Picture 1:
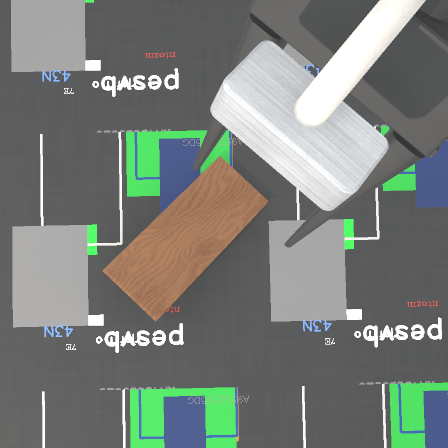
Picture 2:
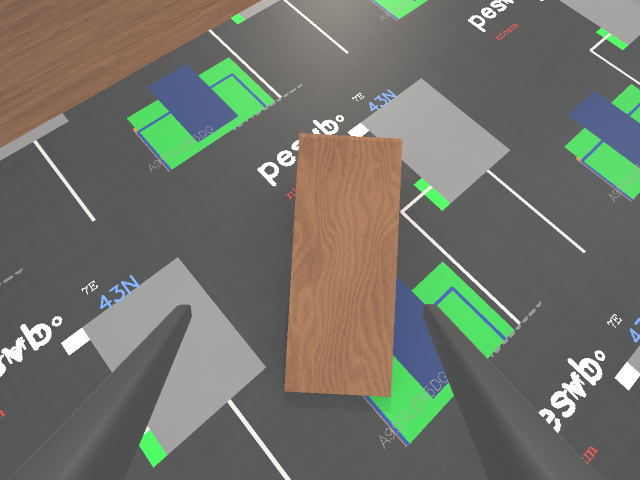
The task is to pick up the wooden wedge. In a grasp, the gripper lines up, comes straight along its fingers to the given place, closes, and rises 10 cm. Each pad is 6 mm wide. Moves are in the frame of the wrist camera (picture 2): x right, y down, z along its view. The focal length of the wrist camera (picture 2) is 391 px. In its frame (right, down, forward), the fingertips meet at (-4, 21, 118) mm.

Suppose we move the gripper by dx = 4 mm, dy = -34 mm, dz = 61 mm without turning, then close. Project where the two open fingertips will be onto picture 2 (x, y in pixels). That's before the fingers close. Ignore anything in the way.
(244, 212) and (396, 213)

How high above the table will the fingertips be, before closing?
36 mm

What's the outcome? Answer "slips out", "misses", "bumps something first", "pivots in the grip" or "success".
misses

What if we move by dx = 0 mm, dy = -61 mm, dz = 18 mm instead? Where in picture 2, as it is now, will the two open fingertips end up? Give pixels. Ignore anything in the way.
(208, 125) and (409, 127)

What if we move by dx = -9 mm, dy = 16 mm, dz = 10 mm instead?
(173, 355) and (387, 354)
